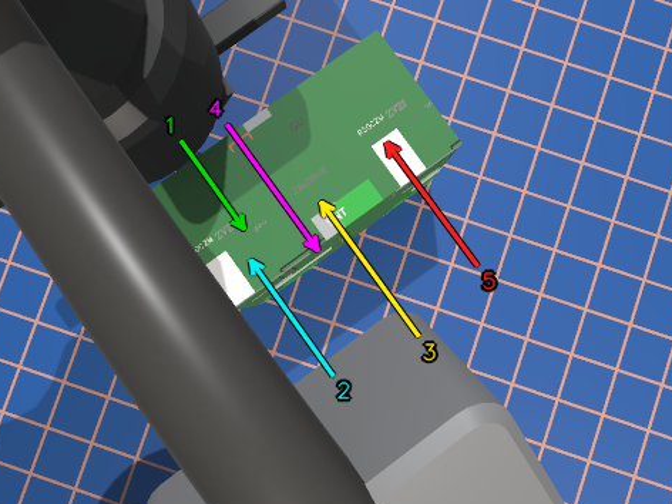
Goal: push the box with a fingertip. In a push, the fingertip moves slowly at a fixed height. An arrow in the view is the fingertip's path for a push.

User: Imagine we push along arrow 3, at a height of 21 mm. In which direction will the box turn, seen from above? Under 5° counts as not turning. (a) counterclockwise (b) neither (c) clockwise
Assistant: b

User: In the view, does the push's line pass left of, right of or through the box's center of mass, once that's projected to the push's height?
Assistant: Through it

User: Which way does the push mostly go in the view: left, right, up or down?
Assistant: up

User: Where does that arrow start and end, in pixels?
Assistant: From (418, 335) to (321, 202)
